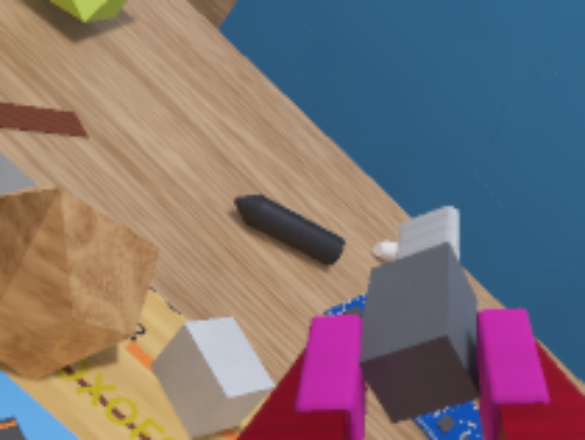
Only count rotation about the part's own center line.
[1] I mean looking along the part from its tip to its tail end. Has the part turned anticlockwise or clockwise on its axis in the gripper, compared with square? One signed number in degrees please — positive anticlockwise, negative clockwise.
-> -22
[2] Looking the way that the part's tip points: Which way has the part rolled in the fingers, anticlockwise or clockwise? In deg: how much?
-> 22° anticlockwise
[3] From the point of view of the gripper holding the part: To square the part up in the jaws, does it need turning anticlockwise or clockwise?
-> clockwise
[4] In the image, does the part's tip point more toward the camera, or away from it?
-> away
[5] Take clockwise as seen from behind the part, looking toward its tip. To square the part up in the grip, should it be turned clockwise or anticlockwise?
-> clockwise
